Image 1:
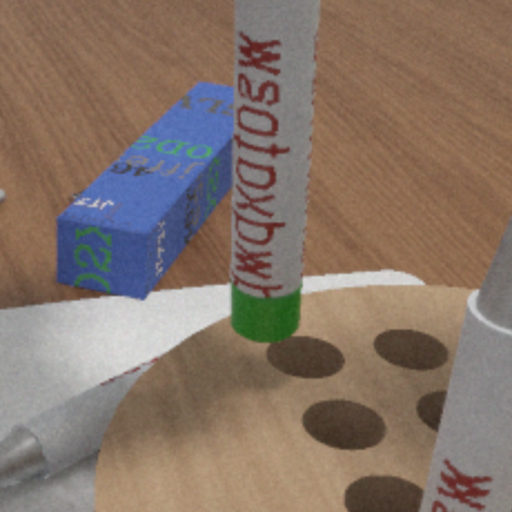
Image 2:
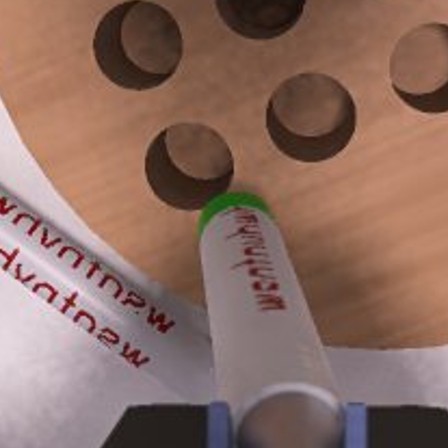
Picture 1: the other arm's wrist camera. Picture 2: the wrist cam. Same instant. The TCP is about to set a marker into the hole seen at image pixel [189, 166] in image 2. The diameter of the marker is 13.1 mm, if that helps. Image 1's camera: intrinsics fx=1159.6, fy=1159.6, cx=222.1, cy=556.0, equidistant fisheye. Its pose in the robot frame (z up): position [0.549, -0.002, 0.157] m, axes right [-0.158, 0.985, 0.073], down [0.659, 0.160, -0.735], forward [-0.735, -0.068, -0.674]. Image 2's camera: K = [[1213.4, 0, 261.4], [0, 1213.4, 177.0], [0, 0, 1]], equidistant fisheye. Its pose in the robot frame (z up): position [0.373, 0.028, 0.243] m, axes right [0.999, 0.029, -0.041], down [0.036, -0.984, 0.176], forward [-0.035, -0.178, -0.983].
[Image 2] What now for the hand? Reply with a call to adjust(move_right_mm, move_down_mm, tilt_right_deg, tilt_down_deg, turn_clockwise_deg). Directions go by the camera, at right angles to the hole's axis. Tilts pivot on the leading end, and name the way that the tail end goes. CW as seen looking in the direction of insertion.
adjust(-9.0, -8.3, -7, -3, 0)
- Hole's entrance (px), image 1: (305, 356)
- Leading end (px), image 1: (264, 324)
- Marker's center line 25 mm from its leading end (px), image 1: (269, 212)
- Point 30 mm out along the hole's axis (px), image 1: (323, 221)
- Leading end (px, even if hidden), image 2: (236, 227)
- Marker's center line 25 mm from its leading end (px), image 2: (247, 272)
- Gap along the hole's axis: 11.4 mm
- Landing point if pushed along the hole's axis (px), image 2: (240, 213)
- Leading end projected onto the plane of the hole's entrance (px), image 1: (259, 375)

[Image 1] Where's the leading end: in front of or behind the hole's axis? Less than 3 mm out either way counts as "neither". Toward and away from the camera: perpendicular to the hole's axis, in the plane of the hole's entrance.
In front

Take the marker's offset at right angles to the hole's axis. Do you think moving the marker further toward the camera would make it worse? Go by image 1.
Yes
